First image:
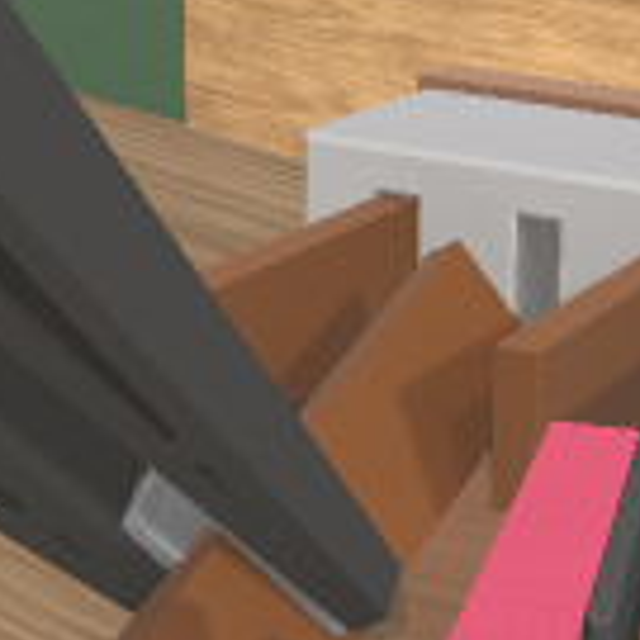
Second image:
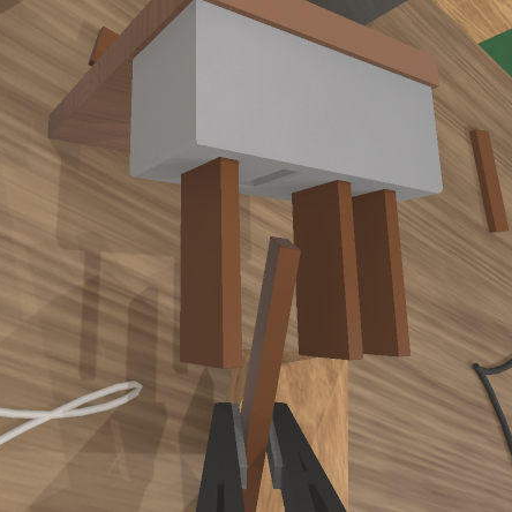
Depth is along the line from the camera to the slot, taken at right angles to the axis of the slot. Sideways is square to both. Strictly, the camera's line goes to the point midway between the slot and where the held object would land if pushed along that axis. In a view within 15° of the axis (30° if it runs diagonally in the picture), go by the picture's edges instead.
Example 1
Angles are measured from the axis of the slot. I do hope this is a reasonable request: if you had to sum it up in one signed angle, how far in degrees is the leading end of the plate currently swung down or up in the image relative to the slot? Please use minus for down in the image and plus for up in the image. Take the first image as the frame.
+15.9°

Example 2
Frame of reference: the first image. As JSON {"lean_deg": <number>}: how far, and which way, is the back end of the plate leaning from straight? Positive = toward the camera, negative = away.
{"lean_deg": -10.5}

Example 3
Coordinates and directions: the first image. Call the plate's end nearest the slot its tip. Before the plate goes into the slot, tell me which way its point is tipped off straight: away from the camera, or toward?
Toward

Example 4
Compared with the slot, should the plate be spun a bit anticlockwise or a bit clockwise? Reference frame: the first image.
clockwise

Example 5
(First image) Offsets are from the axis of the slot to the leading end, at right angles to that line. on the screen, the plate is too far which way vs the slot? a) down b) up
b

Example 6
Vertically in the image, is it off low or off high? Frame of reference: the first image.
High

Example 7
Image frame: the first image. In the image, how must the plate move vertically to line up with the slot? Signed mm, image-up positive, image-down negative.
-1 mm

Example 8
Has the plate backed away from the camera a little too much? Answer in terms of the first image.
No

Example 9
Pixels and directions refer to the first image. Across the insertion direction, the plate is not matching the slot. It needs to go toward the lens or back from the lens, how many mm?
Back from the lens, 3 mm.

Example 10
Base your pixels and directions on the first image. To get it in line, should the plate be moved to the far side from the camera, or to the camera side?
To the far side from the camera, 3 mm.
